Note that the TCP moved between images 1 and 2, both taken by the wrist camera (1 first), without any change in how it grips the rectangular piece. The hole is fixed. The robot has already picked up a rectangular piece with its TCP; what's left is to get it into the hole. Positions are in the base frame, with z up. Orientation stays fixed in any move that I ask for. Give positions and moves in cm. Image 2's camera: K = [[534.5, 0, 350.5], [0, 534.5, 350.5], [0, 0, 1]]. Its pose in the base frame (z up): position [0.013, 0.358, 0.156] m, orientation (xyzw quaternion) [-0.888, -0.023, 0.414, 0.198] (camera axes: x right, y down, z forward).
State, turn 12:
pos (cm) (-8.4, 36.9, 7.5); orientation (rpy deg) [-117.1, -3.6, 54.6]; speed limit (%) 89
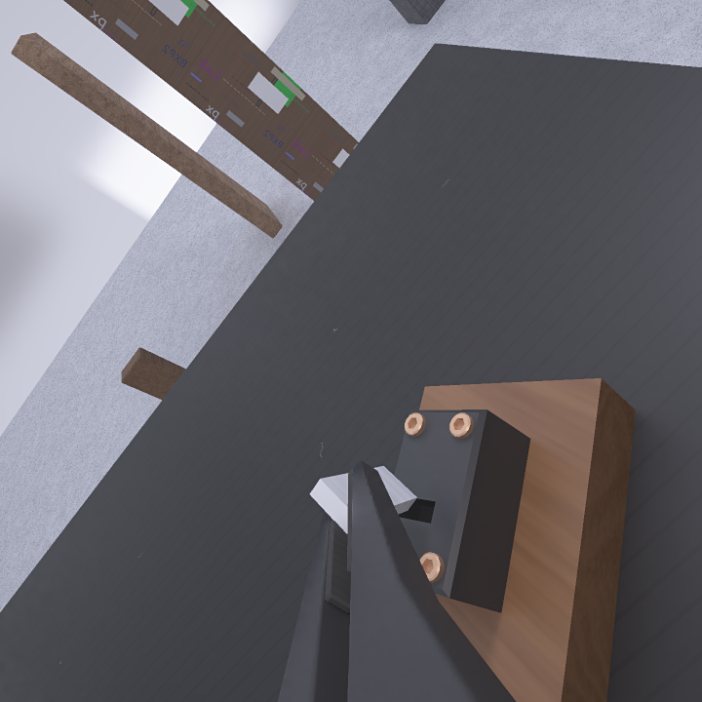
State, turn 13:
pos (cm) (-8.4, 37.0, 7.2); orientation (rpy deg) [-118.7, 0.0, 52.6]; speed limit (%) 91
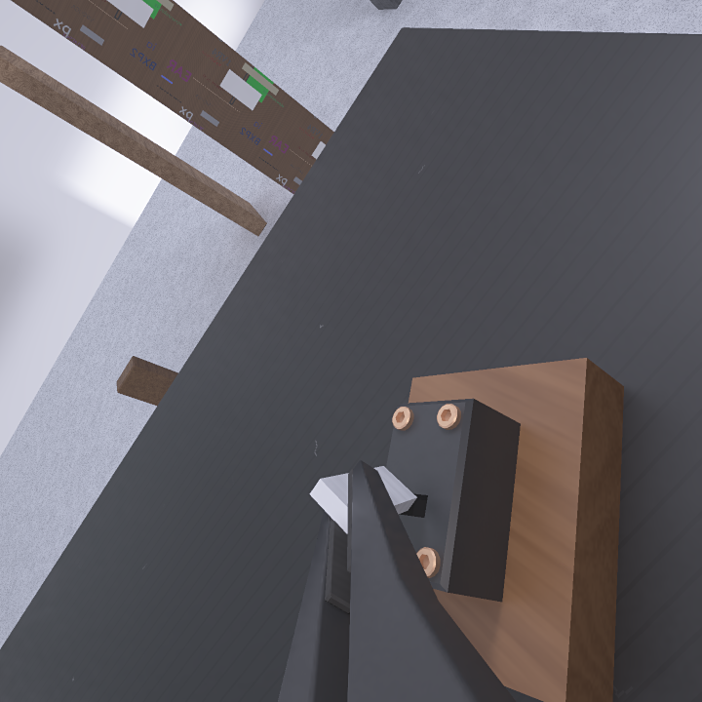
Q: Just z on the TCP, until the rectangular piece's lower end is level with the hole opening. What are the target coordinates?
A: (-8.4, 37.0, 6.5)

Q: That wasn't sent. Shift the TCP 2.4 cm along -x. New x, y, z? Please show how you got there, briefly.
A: Now at (-8.4, 37.0, 7.2)
Move by (-2.4, 0.0, 0.0)
x: -8.4 - 2.4 = -10.8
y: 37.0 + 0.0 = 37.0
z: 7.2 + 0.0 = 7.2
Final answer: (-10.8, 37.0, 7.2)
